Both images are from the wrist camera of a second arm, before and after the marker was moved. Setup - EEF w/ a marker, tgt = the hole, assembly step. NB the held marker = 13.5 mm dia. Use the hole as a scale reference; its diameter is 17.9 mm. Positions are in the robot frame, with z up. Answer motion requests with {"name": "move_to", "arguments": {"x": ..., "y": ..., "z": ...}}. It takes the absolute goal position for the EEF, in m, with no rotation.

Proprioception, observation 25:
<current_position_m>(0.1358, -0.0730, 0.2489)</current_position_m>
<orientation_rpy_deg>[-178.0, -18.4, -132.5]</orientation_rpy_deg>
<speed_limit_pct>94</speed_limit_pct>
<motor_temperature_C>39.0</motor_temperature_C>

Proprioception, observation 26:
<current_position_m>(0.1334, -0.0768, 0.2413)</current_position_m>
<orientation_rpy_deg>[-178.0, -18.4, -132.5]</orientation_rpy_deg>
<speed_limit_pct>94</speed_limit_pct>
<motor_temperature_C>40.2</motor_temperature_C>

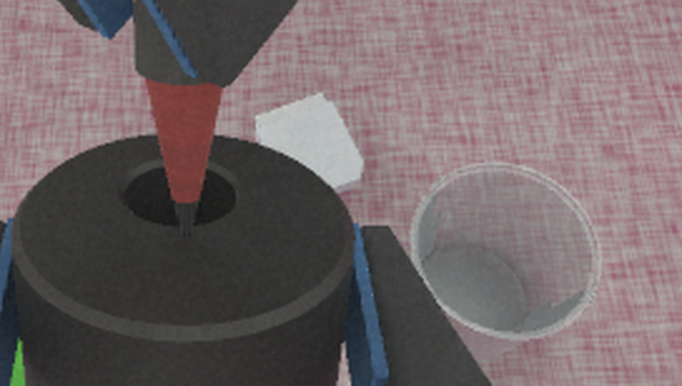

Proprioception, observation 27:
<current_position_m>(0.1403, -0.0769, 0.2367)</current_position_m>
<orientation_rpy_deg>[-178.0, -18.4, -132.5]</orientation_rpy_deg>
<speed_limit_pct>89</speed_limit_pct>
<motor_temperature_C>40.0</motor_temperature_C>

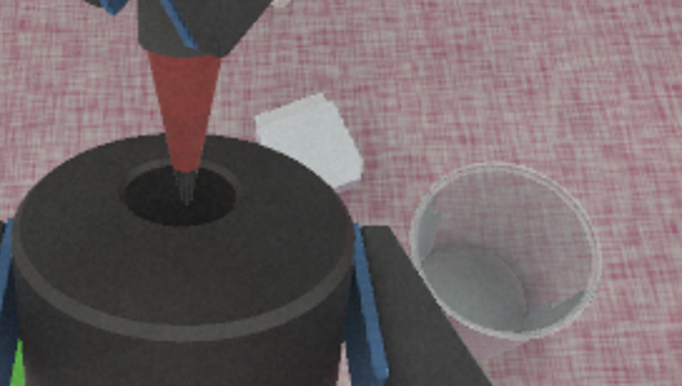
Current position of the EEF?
(0.1403, -0.0769, 0.2367)

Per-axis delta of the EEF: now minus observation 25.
(0.0045, -0.0039, -0.0122)
